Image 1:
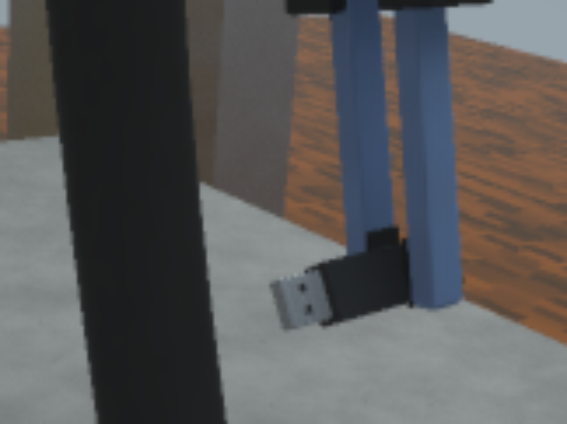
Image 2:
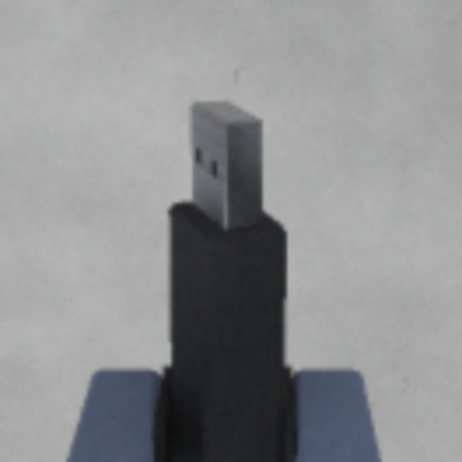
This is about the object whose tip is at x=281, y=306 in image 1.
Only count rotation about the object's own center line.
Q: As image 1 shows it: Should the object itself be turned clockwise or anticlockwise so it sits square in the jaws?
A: Clockwise
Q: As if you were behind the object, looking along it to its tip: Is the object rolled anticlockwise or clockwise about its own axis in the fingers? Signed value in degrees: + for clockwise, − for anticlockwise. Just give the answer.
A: 20
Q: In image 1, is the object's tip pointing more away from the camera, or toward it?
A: Toward
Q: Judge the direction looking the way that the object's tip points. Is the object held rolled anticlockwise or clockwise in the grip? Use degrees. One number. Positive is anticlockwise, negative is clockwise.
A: -20
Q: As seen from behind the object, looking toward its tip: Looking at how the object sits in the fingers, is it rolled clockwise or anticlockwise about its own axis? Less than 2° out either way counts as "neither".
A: Clockwise
